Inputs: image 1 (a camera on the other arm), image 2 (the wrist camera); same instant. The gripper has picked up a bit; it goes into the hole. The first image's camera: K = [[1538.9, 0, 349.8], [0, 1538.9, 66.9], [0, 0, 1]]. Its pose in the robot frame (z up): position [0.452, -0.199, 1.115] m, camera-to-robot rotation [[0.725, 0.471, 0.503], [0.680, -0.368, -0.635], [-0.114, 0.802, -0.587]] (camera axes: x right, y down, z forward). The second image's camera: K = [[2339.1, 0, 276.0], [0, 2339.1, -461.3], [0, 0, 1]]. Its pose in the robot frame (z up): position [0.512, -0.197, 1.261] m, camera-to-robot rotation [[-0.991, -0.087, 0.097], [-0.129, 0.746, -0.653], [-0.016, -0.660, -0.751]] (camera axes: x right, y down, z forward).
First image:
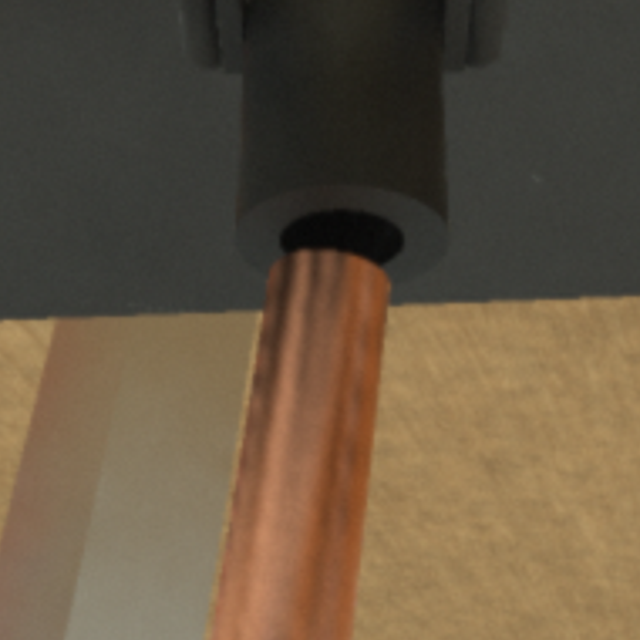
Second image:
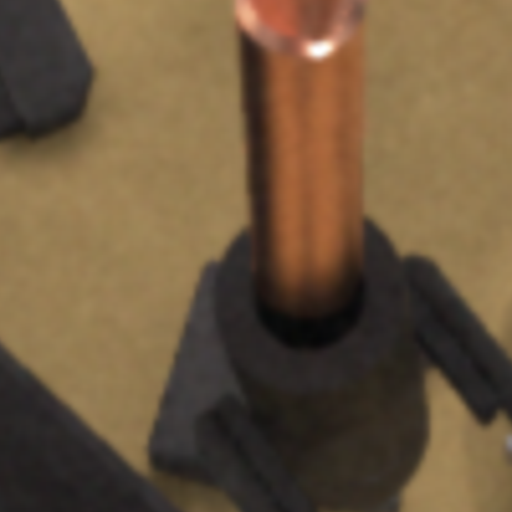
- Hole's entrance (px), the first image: (341, 241)
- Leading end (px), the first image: (331, 270)
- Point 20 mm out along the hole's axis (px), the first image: (340, 468)
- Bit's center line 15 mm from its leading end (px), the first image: (308, 436)
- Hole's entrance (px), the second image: (309, 293)
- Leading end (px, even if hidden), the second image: (307, 269)
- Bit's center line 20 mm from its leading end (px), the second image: (304, 171)
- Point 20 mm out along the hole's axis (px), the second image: (287, 212)
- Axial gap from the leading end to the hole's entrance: 2 mm
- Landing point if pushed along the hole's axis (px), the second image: (309, 277)
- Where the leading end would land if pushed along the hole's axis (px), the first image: (331, 249)
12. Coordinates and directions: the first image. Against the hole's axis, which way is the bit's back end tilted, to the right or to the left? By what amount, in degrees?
6 deg left
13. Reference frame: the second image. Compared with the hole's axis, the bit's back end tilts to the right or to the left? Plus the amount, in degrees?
6 deg right
